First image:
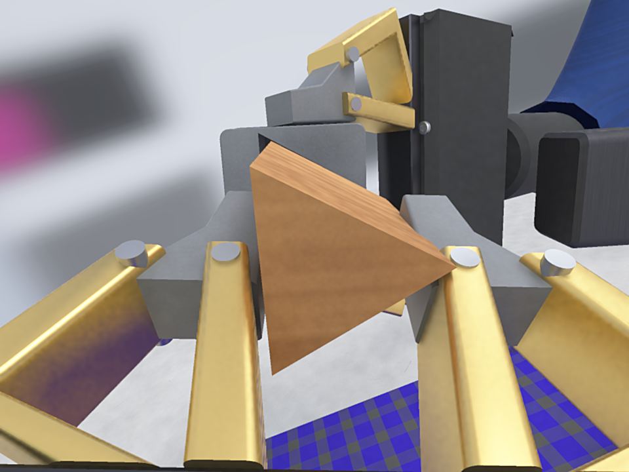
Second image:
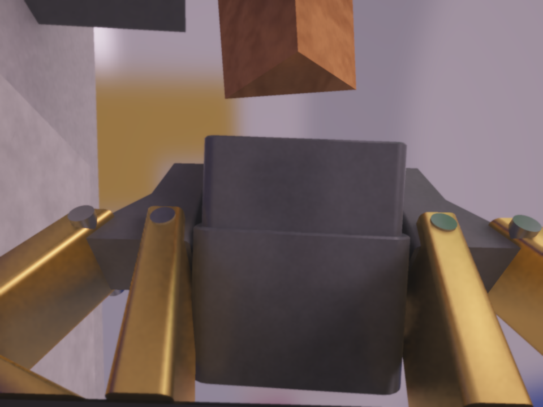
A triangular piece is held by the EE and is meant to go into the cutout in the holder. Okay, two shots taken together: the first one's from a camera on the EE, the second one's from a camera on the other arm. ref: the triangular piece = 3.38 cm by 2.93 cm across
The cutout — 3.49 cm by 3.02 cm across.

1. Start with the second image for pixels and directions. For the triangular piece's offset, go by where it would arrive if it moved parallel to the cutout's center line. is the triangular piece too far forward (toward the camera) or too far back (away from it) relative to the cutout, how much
too far forward, 5.4 mm

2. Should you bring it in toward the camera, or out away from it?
Out away from it

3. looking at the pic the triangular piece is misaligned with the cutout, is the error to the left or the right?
to the left

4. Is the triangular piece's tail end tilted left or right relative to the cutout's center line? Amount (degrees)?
6° left

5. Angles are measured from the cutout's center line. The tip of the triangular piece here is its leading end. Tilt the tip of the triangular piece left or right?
Left

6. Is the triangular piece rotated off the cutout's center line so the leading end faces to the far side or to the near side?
far side

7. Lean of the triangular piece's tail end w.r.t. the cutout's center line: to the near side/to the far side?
near side
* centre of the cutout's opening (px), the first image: (295, 190)
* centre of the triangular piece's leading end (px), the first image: (313, 203)
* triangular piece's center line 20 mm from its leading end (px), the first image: (317, 225)
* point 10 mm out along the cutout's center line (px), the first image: (293, 193)
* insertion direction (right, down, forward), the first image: [0.00, -0.21, 0.98]
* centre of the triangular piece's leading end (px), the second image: (292, 83)
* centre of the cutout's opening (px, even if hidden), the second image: (298, 150)
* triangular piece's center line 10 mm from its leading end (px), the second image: (289, 38)
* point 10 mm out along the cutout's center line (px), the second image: (300, 109)
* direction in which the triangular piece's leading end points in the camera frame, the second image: [0.06, 0.99, 0.08]
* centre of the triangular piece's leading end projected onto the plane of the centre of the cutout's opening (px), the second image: (289, 148)
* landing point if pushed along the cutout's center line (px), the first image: (313, 197)

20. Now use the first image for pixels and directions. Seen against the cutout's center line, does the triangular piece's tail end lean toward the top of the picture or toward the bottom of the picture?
down
